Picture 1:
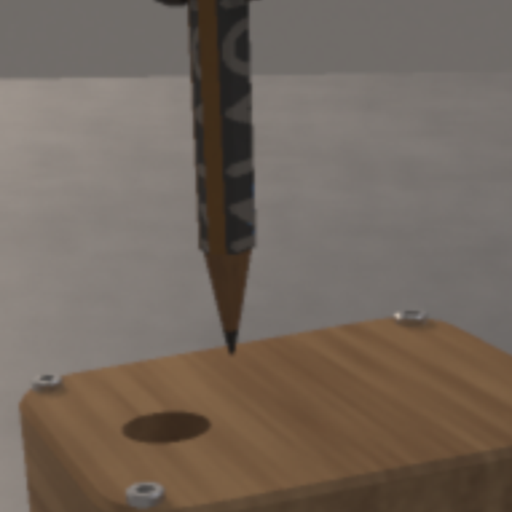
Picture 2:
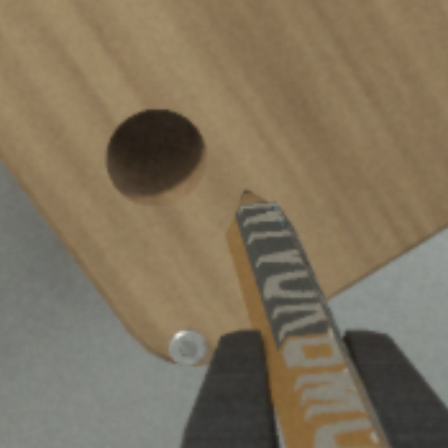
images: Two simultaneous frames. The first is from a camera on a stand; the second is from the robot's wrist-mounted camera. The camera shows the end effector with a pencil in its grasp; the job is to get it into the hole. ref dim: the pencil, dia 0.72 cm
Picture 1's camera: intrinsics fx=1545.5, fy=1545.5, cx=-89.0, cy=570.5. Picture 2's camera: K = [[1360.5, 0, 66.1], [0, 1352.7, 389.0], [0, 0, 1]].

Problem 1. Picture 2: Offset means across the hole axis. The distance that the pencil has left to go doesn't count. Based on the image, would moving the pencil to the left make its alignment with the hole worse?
No
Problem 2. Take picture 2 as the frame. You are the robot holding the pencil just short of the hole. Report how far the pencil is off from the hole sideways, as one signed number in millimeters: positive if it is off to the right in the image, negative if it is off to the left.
+9.0 mm
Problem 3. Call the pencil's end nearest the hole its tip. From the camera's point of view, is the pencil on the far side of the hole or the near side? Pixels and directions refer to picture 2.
The far side
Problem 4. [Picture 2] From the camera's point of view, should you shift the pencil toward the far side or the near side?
The near side
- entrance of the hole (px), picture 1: x=166, y=427
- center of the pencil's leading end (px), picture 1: x=231, y=354
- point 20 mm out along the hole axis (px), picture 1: x=157, y=283
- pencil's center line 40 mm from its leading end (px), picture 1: x=218, y=32
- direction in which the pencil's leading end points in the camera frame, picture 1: [0.13, 0.90, 0.42]
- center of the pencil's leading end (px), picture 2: x=246, y=192
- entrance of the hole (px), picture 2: x=156, y=158
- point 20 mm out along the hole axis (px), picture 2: x=164, y=208
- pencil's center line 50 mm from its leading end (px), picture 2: x=311, y=373
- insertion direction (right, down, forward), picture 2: [0.02, -0.42, 0.91]
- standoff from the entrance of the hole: 10.8 mm
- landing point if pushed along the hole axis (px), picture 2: x=236, y=166
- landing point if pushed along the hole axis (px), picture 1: x=234, y=432
